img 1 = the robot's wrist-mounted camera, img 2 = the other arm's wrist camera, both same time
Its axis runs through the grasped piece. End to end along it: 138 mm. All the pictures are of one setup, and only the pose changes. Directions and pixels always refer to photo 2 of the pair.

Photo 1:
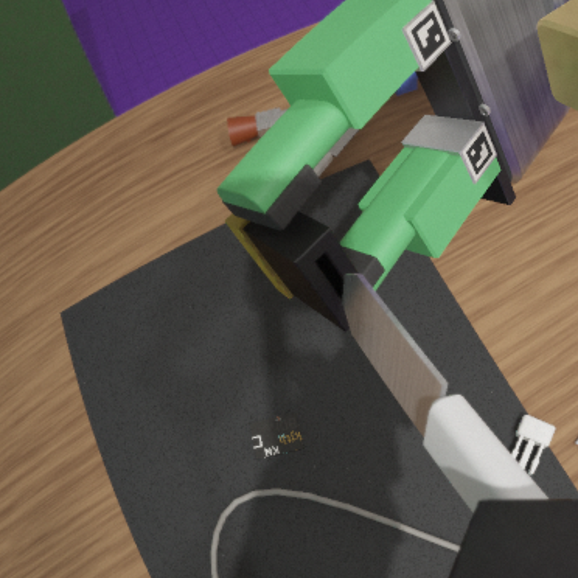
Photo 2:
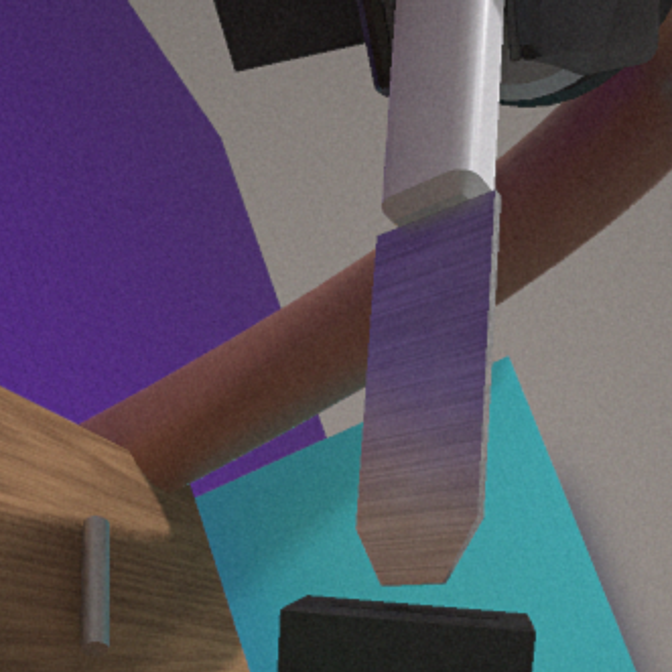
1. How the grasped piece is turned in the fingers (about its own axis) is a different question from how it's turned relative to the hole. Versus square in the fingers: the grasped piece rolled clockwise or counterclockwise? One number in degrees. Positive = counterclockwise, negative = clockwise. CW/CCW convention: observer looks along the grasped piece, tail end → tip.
-18

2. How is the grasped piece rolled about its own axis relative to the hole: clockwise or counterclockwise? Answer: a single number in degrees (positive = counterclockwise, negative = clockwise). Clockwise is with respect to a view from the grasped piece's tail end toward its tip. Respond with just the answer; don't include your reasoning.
-31

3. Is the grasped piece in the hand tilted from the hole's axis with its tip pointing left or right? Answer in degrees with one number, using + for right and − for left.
+1
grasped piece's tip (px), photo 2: (412, 585)

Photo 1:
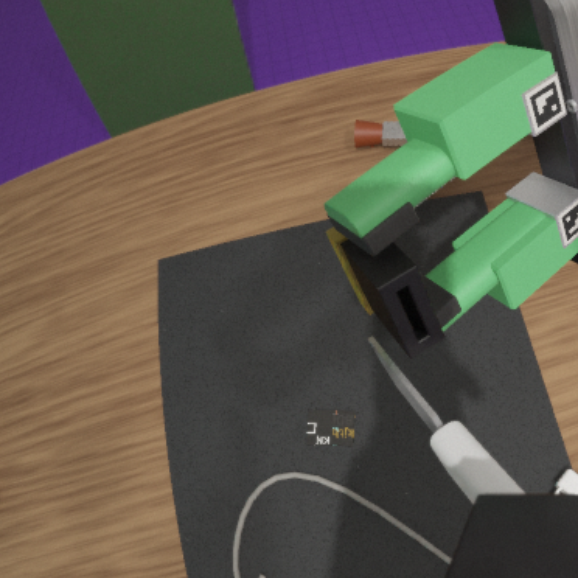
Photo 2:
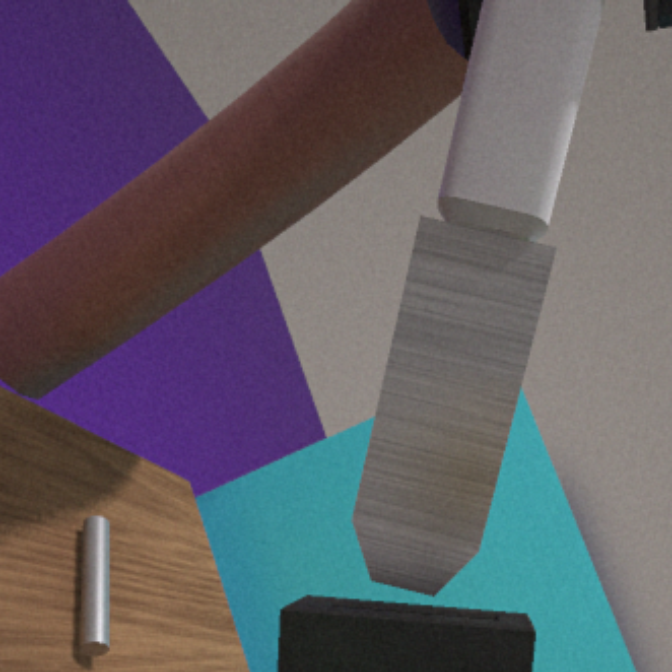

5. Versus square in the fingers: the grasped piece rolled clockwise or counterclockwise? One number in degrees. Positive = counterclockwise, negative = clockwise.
+9

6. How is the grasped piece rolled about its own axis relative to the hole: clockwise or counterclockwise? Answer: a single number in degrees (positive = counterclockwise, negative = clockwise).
+1

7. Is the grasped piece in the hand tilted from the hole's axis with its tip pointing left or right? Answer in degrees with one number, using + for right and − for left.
-9
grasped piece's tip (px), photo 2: (402, 588)

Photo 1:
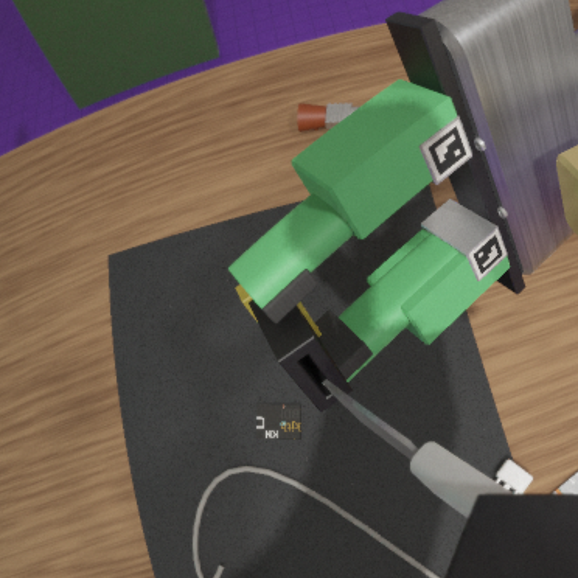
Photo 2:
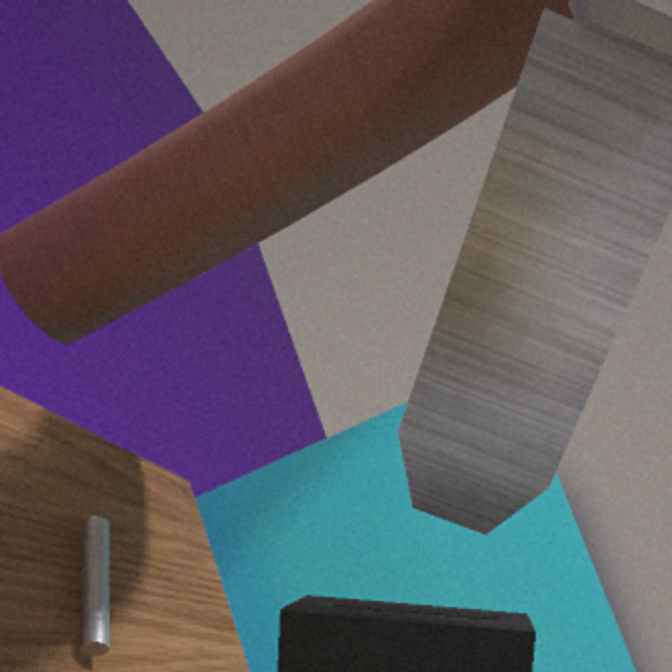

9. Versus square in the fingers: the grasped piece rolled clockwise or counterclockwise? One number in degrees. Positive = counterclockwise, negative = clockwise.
+13

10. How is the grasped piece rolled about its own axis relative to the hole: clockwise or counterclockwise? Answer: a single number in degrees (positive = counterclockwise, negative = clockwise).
+5

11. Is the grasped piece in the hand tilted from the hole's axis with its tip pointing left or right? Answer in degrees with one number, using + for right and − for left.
-16
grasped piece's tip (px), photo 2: (449, 520)

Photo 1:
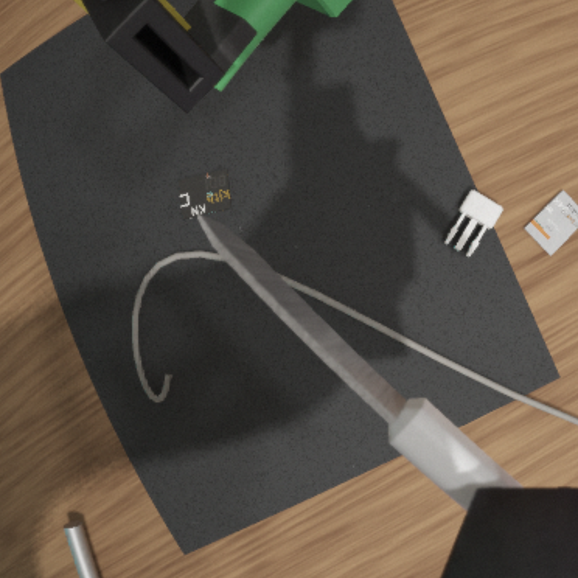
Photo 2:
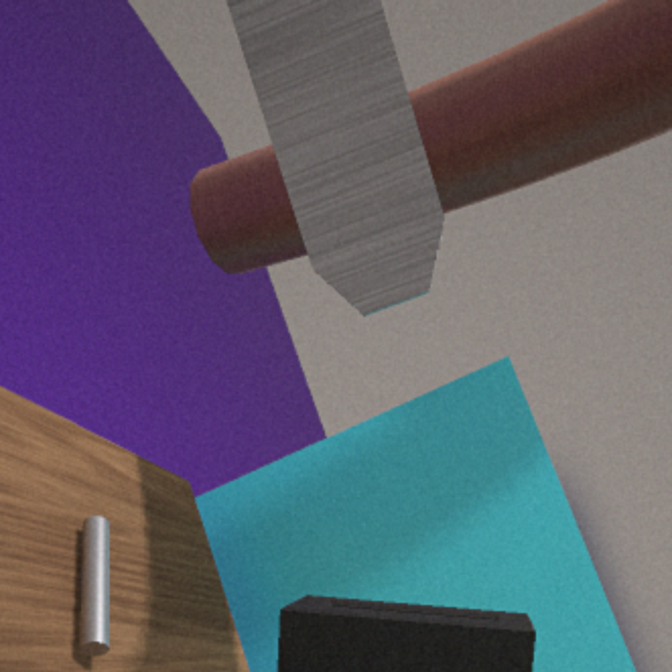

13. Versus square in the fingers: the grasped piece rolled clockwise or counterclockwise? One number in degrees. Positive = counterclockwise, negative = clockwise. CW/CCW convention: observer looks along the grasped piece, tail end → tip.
+32

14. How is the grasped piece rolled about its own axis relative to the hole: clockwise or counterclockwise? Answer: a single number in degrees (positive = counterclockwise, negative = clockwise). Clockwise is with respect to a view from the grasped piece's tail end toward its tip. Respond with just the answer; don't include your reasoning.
0

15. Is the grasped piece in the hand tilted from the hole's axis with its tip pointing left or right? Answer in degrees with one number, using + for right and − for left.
+22
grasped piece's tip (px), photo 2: (396, 304)

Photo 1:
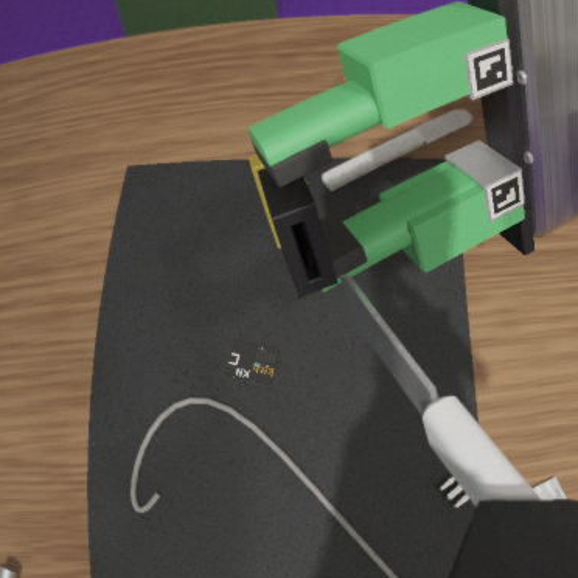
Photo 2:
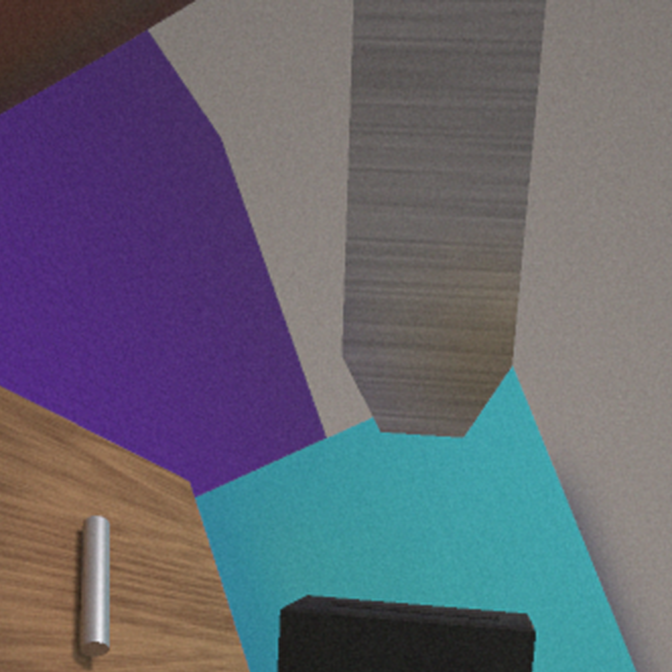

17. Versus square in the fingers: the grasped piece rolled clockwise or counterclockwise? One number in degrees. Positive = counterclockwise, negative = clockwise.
0

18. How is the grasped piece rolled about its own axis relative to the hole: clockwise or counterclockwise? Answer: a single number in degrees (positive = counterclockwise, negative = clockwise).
0

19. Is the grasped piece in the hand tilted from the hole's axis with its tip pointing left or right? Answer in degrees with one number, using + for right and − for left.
+1
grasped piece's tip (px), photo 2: (422, 434)
